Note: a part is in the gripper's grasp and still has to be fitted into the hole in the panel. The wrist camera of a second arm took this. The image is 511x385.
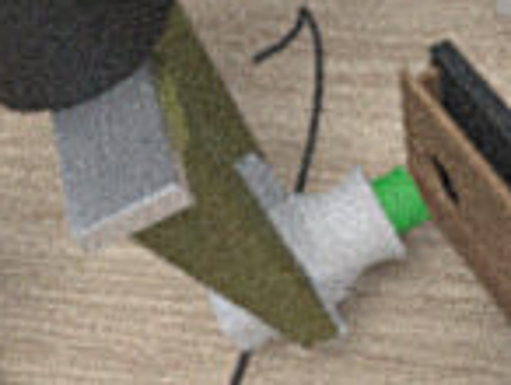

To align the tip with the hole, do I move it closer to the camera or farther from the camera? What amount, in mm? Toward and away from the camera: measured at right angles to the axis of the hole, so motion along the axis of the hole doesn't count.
Unclear from this view: probably between 2.0 mm closer and 15.0 mm farther. A closer look or another angle would help.
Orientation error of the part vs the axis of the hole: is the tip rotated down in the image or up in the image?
Up
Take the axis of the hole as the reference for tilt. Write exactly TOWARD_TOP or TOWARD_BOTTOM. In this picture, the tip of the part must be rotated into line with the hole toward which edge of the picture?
TOWARD_BOTTOM
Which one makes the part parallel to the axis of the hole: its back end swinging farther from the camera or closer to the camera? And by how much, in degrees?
15.2 degrees closer
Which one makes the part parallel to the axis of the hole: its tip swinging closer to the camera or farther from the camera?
Farther
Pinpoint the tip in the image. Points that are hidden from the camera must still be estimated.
(417, 191)
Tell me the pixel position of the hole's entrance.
(441, 183)
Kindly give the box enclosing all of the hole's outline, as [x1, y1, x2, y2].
[426, 154, 457, 211]
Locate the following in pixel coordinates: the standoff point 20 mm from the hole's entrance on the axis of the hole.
(390, 208)
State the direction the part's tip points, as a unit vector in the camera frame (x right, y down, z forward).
[0.88, -0.48, -0.04]
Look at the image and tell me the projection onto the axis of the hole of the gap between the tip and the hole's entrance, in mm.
10.8
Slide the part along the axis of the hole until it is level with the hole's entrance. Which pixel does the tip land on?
(445, 177)
